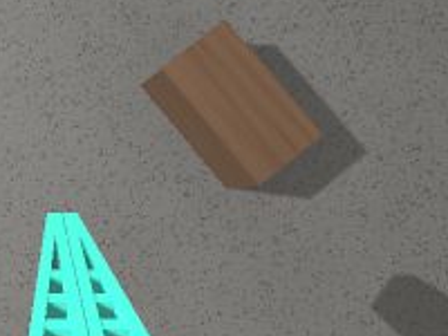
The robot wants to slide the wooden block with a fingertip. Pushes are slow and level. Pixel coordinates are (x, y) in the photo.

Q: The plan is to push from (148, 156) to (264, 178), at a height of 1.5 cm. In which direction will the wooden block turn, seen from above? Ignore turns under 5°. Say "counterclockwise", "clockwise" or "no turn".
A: counterclockwise
